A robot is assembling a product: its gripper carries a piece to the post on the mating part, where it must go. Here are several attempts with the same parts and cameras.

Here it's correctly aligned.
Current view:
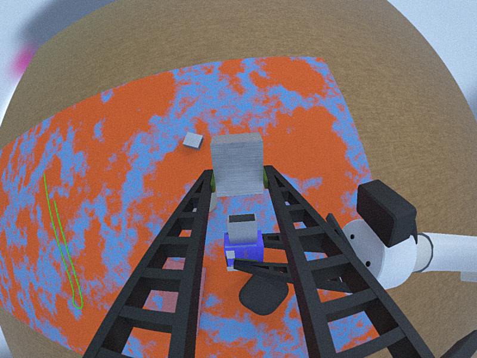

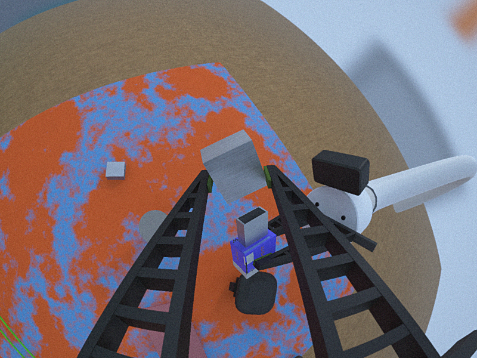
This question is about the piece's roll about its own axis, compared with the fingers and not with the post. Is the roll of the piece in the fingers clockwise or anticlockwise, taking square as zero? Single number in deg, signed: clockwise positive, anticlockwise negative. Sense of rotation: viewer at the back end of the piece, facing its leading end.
-13
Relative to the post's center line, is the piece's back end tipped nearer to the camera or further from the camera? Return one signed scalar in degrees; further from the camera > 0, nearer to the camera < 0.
-13
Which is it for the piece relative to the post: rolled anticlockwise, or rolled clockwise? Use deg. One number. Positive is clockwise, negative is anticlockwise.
23
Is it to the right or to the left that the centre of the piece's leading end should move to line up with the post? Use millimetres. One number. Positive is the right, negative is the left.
3

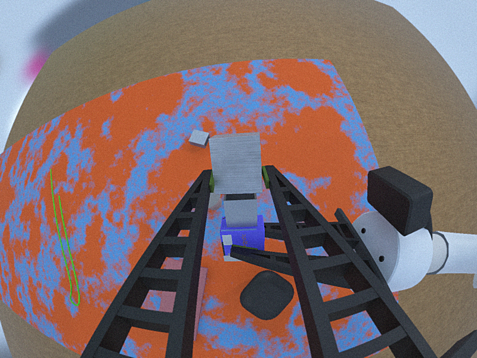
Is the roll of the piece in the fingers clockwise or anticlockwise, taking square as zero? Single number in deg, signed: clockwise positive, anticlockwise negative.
8
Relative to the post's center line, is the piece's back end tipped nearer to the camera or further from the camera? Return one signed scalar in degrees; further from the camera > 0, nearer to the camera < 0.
7
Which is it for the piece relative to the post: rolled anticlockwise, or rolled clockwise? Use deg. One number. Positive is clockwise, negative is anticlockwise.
5
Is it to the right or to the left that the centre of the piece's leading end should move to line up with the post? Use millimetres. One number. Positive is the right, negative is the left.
0

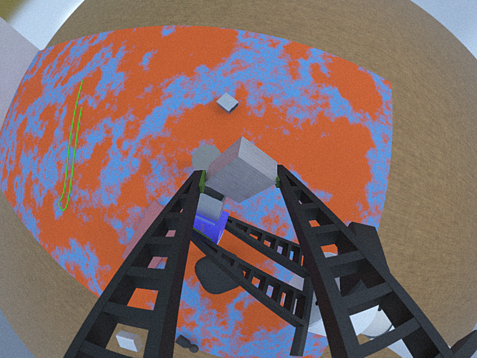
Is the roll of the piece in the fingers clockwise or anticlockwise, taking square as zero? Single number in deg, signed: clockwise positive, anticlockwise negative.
14
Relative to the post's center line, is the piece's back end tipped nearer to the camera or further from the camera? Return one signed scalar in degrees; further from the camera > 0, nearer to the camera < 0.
-14
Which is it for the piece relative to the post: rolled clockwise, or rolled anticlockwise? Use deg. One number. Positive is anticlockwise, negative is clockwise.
17
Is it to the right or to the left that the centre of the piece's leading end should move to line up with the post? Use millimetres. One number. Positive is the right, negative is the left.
-6
